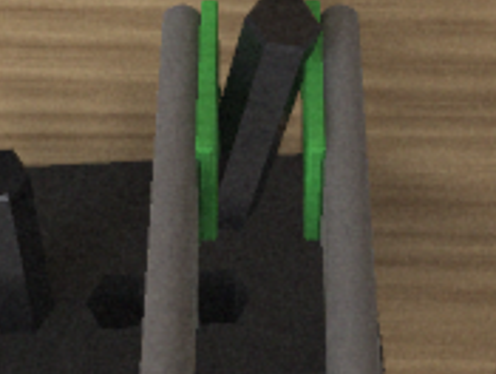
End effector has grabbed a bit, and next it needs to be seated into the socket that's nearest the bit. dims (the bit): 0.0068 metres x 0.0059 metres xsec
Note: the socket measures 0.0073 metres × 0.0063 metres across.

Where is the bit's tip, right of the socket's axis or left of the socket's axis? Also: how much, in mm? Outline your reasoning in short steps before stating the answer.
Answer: Tip at (224, 204), socket at (218, 296)
Gap along the axis ≈ 12.9 mm
Pushed straight in, it lands at (226, 272)
Its miss has a component of 8.9 px right
Scale that way ≈ 9.35 px/mm
Offset = 8.9 / 9.35 = 1.0 mm
Answer: right, 1.0 mm

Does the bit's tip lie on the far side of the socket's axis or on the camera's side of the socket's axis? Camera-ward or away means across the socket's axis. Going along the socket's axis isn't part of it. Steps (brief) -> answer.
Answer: Tip at (224, 204), socket at (218, 296)
Gap along the axis ≈ 12.9 mm
Pushed straight in, it lands at (226, 272)
Its miss has a component of 23.0 px away from the camera
Scale that way ≈ 8.34 px/mm
Offset = 23.0 / 8.34 = 2.8 mm
Answer: far side

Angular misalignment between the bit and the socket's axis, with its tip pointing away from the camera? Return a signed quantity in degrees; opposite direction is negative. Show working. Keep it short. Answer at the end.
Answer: Tip at (224, 204)
30 mm back along its center line: (279, 36)
If it were straight, that would be at (218, 11)
The difference has a component of 22.8 px towards the camera
At about 8.77 px/mm, that's 22.8 / 8.77 = 2.6 mm
Its rear end leans asin(2.6 / 30) = 5° that way, so its tip points away from the camera
Answer: 5

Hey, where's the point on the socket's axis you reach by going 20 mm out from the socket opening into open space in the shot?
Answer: (214, 188)

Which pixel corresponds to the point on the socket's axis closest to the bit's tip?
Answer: (215, 228)
